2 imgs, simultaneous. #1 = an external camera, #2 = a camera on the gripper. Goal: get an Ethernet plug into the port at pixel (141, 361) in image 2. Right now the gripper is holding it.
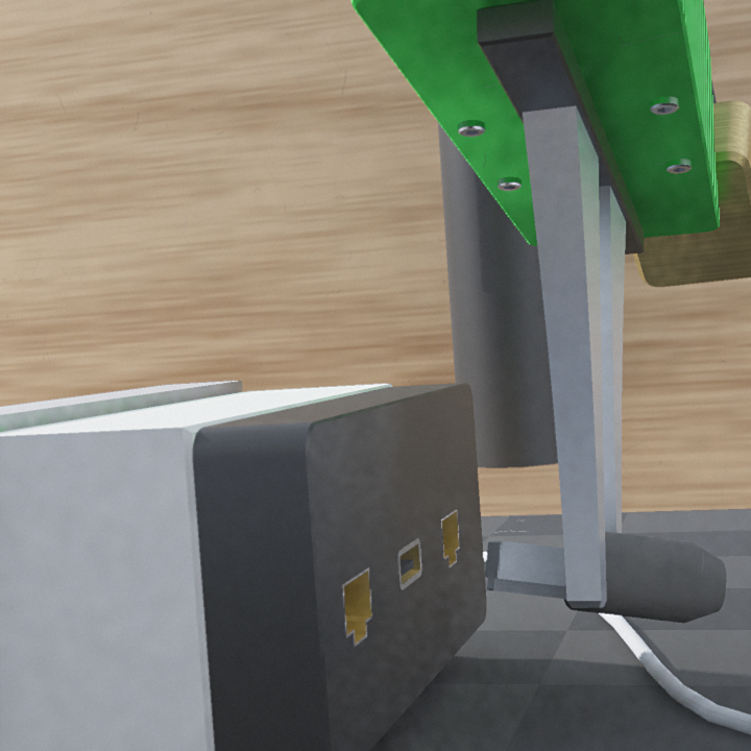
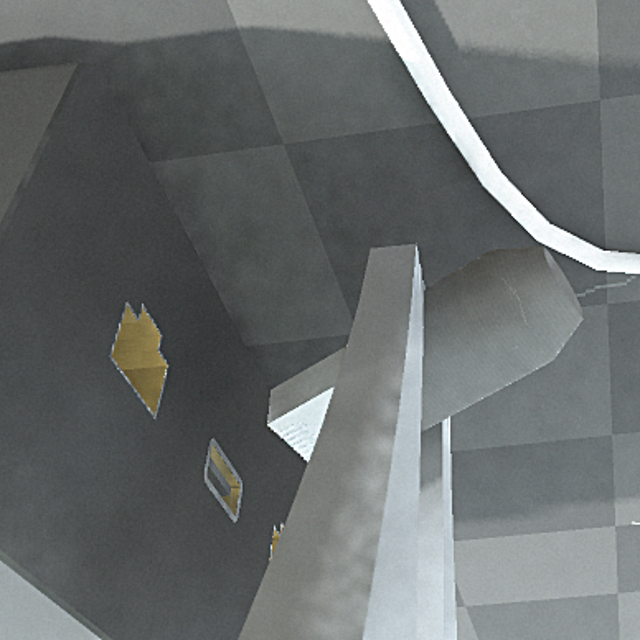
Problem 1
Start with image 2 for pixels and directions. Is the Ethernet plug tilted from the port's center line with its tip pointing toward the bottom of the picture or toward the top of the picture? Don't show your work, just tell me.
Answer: down

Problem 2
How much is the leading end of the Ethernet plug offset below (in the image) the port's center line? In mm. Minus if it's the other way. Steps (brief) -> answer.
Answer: Tip at (295, 432), port at (141, 361)
Gap along the axis ≈ 12.8 mm
Pushed straight in, it lands at (203, 441)
Its miss has a component of 85.7 px toward the bottom of the picture
Scale that way ≈ 7.97 px/mm
Offset = 85.7 / 7.97 = 10.8 mm
Answer: 10.8

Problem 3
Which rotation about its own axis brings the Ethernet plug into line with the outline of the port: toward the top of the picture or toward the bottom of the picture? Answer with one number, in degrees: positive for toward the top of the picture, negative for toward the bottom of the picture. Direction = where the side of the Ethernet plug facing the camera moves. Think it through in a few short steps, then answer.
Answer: Across its tip, its midline runs from (267, 407) to (320, 456)
Matched to the port, that would run from (267, 414) to (320, 449)
So it's rolled about 12° toward the top of the picture
Answer: -12

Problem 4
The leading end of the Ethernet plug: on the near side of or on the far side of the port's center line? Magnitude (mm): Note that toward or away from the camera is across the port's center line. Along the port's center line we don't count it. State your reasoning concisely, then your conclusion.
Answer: Image 2: tip at (295, 432), port at (141, 361)
Image 1: tip at (492, 559), port at (450, 534)
Let g be the gap along the axis, d the offset away from image 2's camera, and s the offset downward in image 2
s ≈ 10.8 mm
In image 2 it looks 18.8 mm out along the axis: 0.9 g + 0.43 d - 0.02 s = 18.8
In image 1 it looks 4.6 mm across the axis (down is positive): 0.7 d - 0.72 s = 4.6
Solving: g = 12.7 mm, d = 17.7 mm
Answer: far side, 17.7 mm

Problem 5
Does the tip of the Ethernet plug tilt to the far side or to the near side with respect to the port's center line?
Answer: far side

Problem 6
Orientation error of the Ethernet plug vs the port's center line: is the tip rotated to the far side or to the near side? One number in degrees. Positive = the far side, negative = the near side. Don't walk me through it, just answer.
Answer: 12
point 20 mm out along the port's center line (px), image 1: (550, 532)
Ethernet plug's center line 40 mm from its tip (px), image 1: (706, 584)
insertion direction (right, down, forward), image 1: [-0.95, 0.06, 0.29]
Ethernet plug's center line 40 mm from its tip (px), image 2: (550, 288)
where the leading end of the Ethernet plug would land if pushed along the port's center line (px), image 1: (424, 560)

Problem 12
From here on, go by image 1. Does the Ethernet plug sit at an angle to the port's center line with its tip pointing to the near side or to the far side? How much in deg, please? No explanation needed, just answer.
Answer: near side, 24°

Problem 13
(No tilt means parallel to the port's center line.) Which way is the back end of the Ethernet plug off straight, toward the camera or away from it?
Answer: Away from the camera, by 24°.

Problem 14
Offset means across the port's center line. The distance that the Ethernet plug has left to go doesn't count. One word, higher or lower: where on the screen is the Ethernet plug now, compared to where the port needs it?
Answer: lower

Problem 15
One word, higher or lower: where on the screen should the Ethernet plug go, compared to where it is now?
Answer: higher
